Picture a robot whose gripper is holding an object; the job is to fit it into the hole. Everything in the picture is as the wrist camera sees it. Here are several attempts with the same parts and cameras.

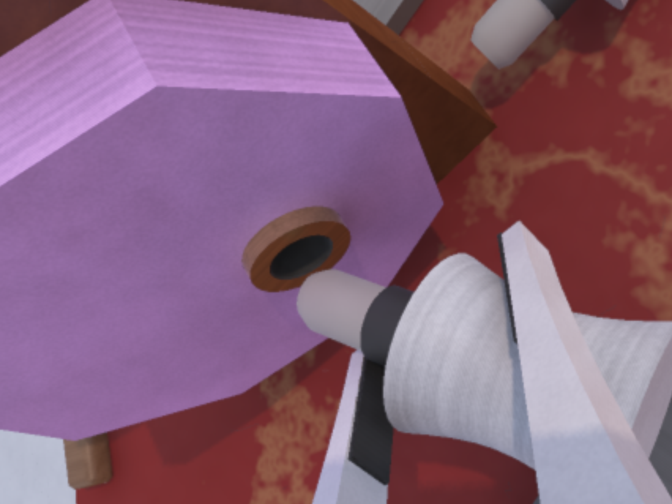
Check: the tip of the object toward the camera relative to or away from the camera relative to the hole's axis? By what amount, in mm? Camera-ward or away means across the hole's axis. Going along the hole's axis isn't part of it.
0.3 mm toward
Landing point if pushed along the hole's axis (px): (294, 261)

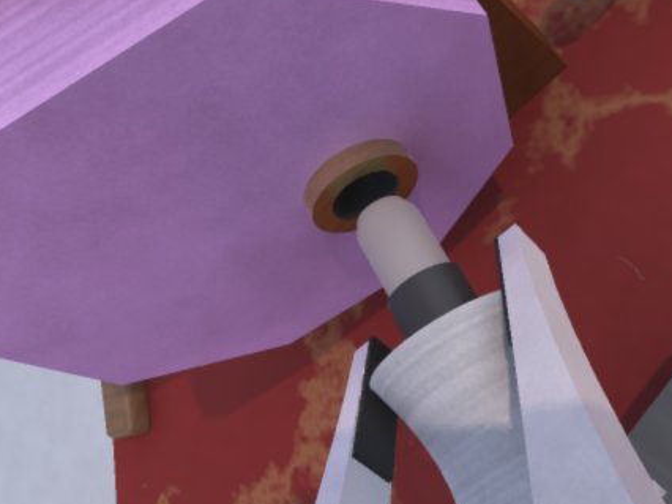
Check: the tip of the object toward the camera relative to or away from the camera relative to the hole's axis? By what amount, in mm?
1.7 mm away
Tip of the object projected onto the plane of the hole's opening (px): (372, 197)

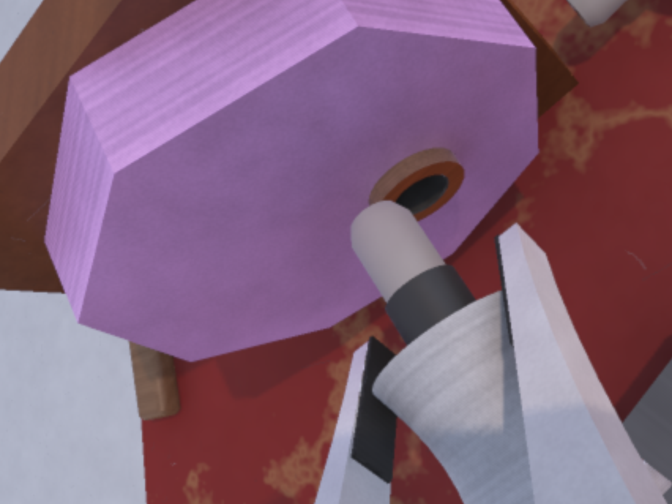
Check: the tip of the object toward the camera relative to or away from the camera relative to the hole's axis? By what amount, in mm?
23.5 mm toward
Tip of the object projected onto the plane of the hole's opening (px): (353, 183)

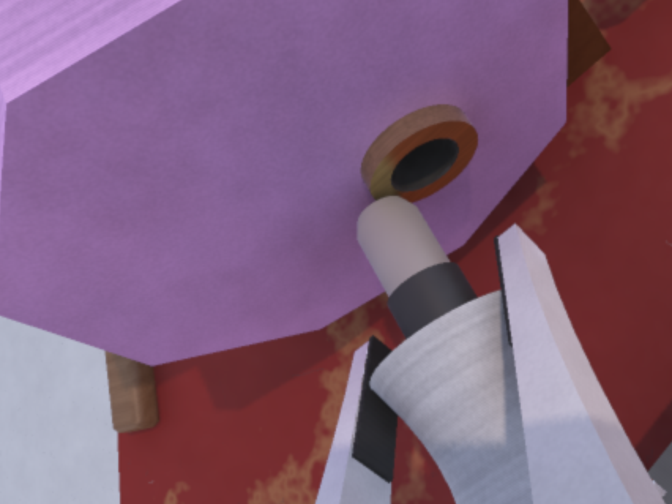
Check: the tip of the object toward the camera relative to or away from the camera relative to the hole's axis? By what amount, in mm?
6.1 mm away
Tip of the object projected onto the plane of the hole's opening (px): (379, 210)

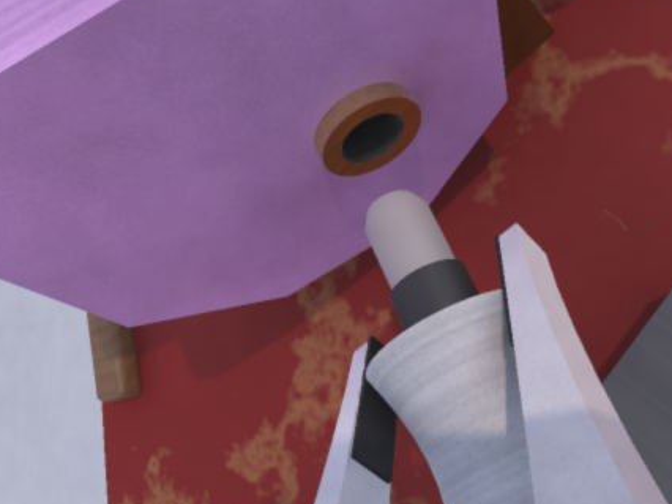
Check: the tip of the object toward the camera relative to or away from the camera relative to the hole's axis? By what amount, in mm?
3.0 mm toward
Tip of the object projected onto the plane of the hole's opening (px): (352, 143)
